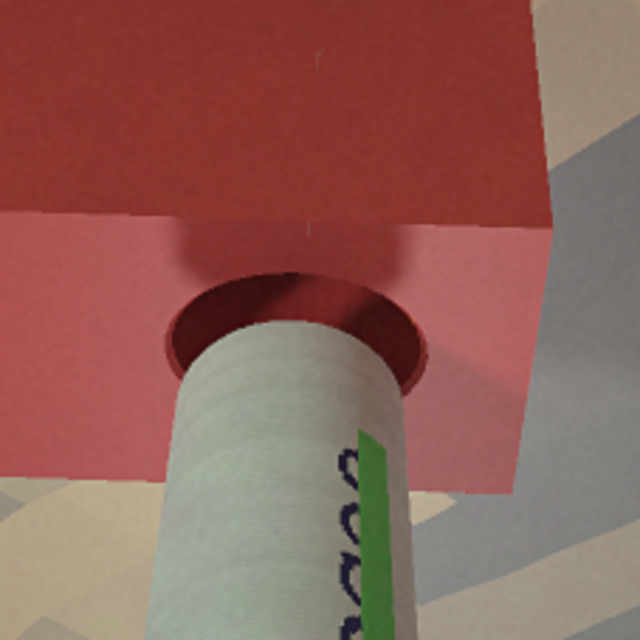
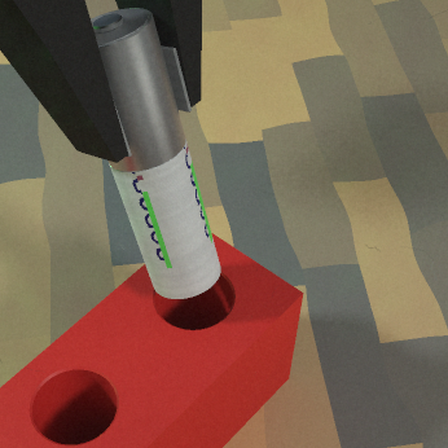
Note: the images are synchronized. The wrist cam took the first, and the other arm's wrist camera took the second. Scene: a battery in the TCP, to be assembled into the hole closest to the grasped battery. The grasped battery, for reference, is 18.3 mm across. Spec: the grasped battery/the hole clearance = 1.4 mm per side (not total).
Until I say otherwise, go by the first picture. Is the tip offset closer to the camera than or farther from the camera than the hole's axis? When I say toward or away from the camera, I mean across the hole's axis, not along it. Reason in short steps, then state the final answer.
The first picture: tip at (289, 411), hole at (296, 353)
The second picture: tip at (187, 276), hole at (193, 296)
Let g be the gap along the axis, d the offset away from the first picture's camera, and s the offset to the right in the first picture
s ≈ -0.2 mm
In the first picture it looks 4.5 mm out along the axis: 0.84 g + 0.55 d = 4.5
In the second picture it looks 5.1 mm out along the axis: 0.6 g - 0.58 d + 0.55 s = 5.1
Solving: g = 6.7 mm, d = -2.1 mm
=> closer
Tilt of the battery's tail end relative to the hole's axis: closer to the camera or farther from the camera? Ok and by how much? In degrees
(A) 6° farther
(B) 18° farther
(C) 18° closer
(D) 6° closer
C
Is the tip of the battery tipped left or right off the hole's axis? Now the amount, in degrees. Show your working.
Tip at (289, 411)
10 mm back along its center line: (286, 505)
If it were straight, that would be at (282, 532)
The difference has a component of 2.0 px right
At about 13.39 px/mm, that's 2.0 / 13.39 = 0.1 mm
Its tail end leans asin(0.1 / 10) = 1° that way, so its tip points left
=> left, 1°
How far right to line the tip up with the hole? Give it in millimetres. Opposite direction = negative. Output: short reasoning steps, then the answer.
Tip at (289, 411), hole at (296, 353)
Gap along the axis ≈ 6.7 mm
Pushed straight in, it lands at (294, 339)
Its miss has a component of 2.7 px left
Scale that way ≈ 11.89 px/mm
Offset = 2.7 / 11.89 = 0.2 mm
=> 0.2
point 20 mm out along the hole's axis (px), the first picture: (282, 589)
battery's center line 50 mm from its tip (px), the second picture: (130, 97)
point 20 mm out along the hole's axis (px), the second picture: (191, 247)
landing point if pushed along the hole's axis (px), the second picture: (187, 292)
